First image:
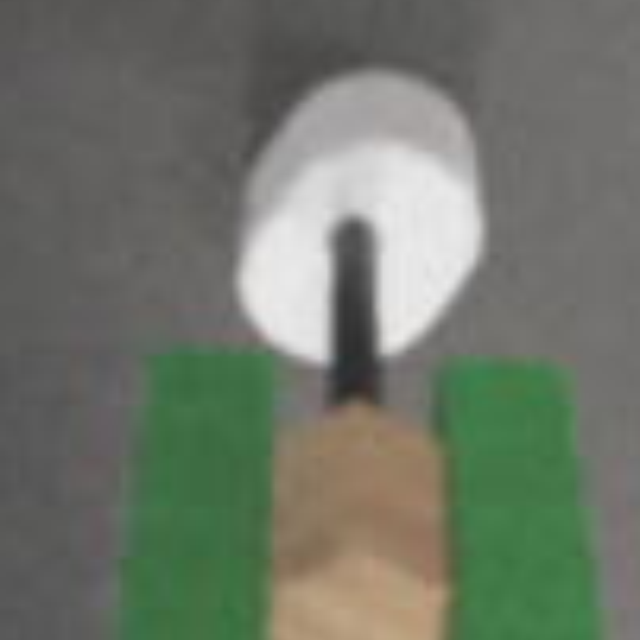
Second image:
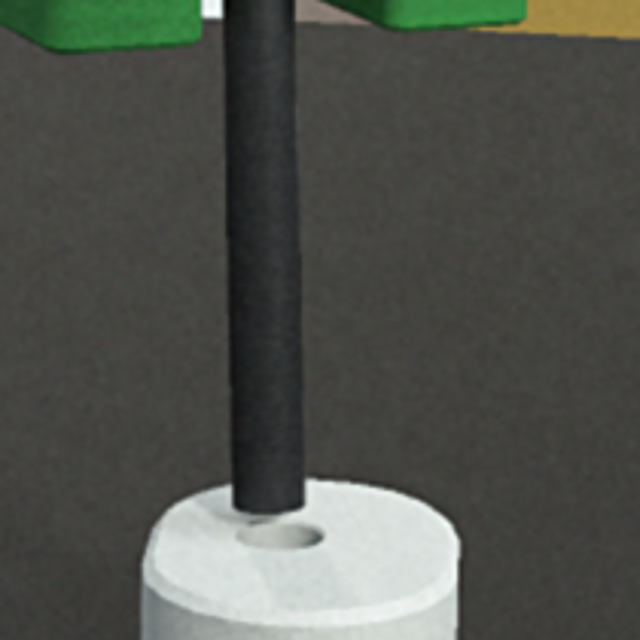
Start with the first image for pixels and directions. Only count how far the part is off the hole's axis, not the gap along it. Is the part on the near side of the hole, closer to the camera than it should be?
Yes

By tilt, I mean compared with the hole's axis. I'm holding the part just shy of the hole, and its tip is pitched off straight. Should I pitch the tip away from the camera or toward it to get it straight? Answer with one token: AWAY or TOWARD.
TOWARD
